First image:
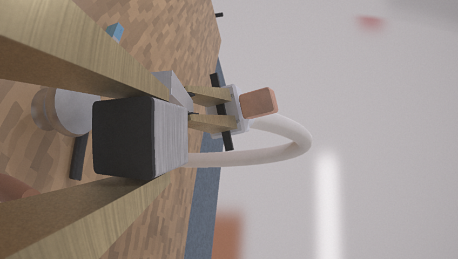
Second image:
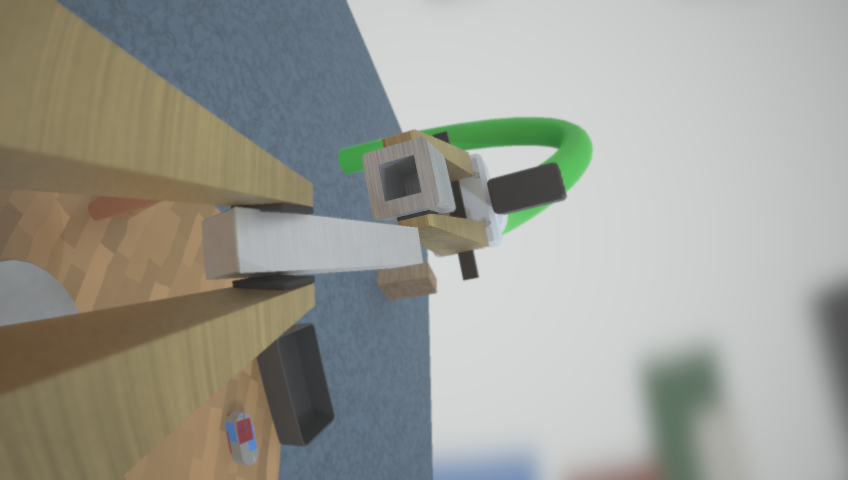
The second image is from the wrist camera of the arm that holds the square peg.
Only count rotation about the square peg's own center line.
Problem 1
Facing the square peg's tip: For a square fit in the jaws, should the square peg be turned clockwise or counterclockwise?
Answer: counterclockwise

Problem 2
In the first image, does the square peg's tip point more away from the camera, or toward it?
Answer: toward

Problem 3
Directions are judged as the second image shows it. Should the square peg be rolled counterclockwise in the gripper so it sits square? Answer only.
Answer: no
